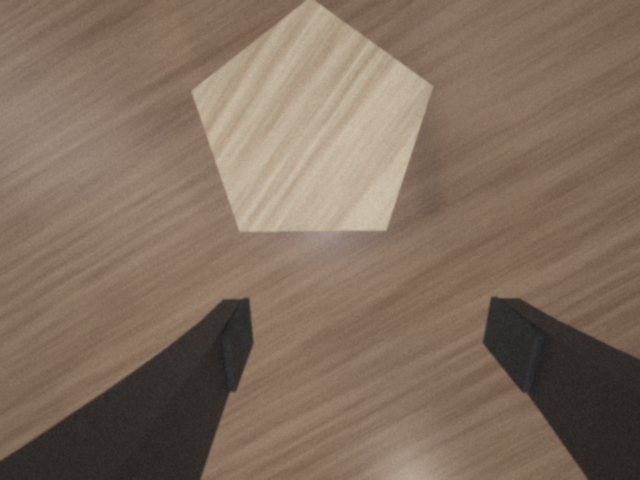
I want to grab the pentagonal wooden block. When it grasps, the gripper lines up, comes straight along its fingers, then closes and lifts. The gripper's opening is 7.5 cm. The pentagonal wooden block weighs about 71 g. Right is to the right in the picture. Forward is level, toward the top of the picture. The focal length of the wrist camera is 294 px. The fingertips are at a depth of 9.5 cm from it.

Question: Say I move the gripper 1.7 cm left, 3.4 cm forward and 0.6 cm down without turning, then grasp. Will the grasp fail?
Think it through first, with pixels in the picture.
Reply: Open fingertips: (205, 216) and (427, 213)
Their height above the table: 2.6 cm
Way in: clear.
The fingers overlap it by 0.6 cm from their tips.
Width at the pads: 5.5 cm
Once gripped, the pads press on it about 20° from head-on.
Weight: about 71 g
Center of mass: (313, 142)
The pads can hold that.
Answer: No.
